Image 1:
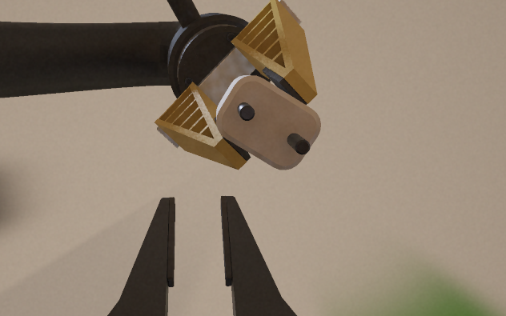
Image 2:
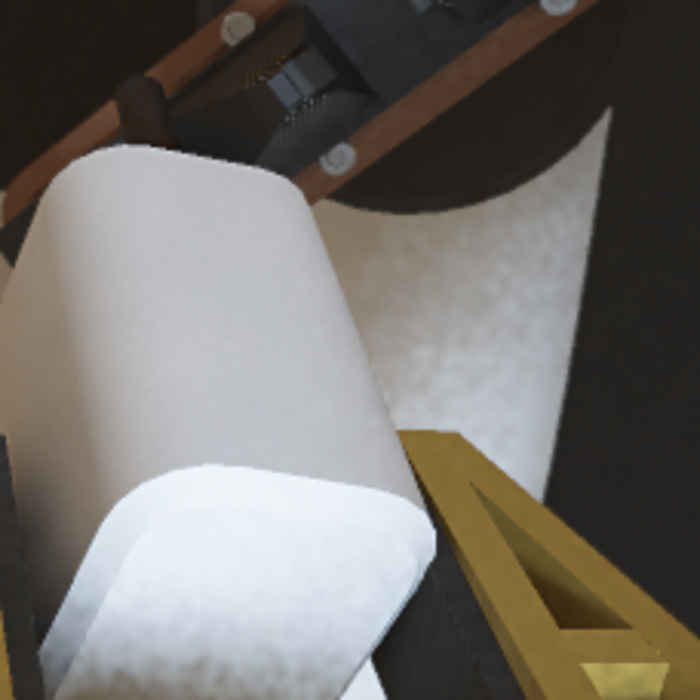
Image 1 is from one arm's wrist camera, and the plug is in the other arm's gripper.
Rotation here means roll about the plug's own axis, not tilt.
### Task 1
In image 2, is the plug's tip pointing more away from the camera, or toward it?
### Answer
away

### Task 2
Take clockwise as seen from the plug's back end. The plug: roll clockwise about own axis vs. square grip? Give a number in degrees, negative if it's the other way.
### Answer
14
